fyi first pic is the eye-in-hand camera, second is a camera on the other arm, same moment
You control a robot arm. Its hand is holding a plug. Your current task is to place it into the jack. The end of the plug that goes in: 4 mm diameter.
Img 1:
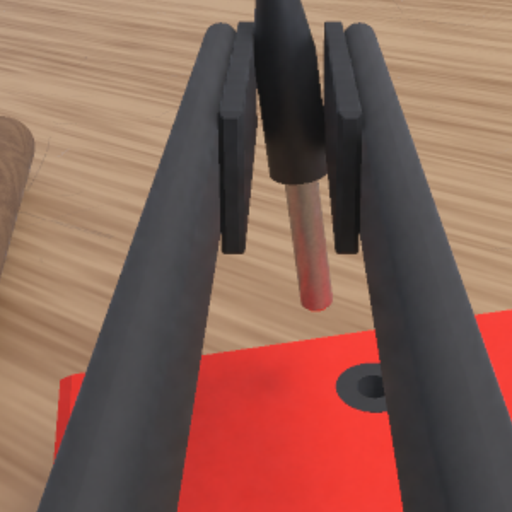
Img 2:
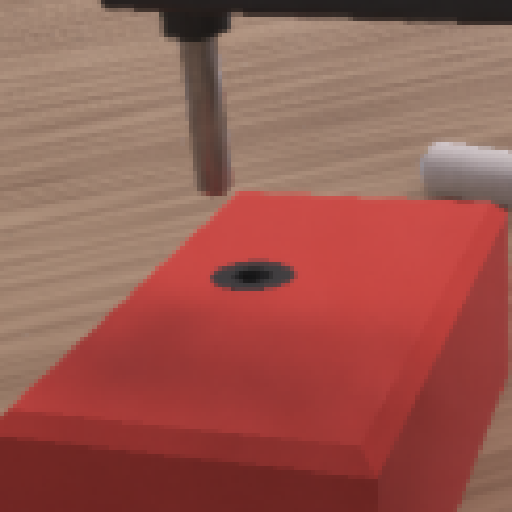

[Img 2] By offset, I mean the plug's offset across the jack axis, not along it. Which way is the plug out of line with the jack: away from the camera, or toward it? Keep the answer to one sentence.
It is out of line toward the camera.
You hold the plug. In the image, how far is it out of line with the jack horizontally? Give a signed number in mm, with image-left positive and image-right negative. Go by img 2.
+3.5 mm
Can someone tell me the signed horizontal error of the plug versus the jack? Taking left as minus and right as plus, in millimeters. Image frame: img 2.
-3.5 mm
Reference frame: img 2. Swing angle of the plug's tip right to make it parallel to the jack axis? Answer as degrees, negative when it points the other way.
-2.5
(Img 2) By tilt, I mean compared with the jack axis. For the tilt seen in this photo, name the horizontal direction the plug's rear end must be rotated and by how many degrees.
Right, 2.5°
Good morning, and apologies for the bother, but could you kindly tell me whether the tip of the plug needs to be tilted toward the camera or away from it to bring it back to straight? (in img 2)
Toward
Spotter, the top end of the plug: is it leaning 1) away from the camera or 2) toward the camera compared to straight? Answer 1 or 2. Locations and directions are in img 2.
2
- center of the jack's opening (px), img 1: (373, 386)
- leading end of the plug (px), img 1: (317, 305)
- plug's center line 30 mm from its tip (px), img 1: (287, 74)
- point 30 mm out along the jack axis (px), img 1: (372, 168)
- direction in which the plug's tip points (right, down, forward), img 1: [0.12, 0.95, 0.29]
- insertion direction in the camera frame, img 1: [0.03, 0.96, 0.28]
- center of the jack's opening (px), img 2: (253, 275)
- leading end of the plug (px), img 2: (215, 191)
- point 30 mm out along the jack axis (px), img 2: (237, 14)
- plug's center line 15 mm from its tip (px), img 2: (200, 58)
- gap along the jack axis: 12.0 mm
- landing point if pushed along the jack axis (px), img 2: (222, 296)
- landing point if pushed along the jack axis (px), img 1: (319, 388)
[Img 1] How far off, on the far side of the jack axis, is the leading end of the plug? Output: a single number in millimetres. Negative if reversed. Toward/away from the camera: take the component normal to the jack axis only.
-0.4
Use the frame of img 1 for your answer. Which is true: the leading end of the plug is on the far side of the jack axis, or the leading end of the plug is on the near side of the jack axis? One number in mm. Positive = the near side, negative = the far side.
0.4
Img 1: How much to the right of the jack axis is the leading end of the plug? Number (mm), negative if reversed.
-6.8
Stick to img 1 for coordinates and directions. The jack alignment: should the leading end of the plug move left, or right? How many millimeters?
right, 6.8 mm
